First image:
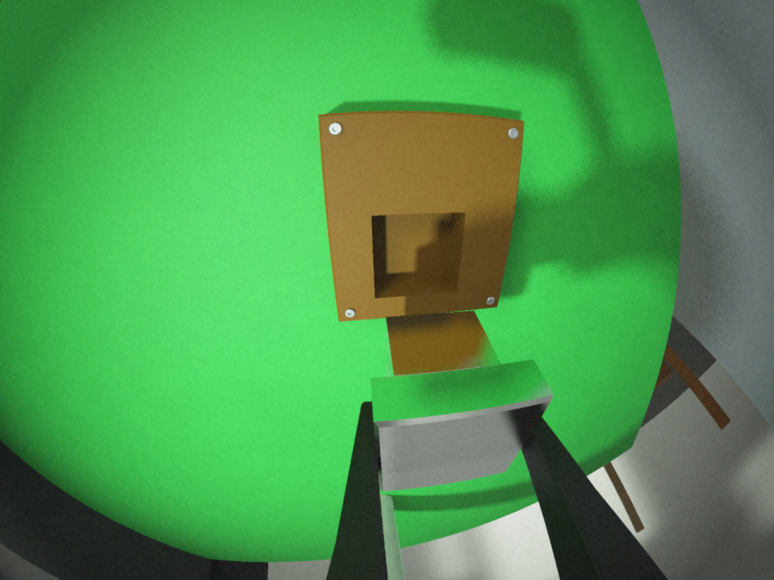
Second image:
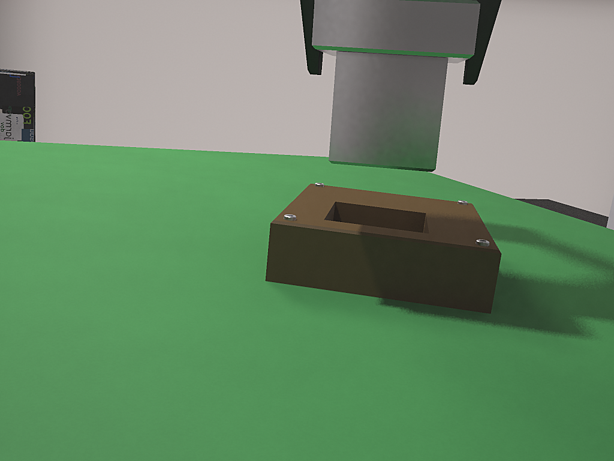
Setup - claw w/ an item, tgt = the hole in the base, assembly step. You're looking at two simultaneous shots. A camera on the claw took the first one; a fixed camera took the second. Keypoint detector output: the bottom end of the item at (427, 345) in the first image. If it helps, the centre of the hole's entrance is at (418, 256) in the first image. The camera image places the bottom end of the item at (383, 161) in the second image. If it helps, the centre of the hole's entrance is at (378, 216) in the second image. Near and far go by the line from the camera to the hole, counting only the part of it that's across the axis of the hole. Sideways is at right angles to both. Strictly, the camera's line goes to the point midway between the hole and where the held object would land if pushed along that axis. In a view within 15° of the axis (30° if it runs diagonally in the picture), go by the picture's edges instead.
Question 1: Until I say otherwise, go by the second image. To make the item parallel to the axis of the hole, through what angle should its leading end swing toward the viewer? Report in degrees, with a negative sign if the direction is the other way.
0.4

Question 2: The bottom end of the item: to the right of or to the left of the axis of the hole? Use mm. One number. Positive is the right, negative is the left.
-1

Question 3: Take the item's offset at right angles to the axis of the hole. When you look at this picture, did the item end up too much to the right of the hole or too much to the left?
left

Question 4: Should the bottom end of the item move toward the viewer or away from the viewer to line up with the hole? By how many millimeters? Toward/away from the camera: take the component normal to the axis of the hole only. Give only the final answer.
Away, 26 mm

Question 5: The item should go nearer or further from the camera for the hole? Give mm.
Further, 26 mm.
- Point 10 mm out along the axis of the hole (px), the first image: (424, 268)
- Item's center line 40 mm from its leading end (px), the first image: (452, 435)
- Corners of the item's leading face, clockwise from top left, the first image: (388, 317), (470, 311), (459, 367), (389, 374)
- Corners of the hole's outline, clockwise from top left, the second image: (335, 201), (425, 213), (429, 233), (323, 219)
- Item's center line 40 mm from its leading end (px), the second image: (395, 31)
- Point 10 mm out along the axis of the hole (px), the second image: (381, 189)
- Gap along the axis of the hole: 23 mm
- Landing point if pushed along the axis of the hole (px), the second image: (374, 231)
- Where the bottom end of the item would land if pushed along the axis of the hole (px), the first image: (415, 310)
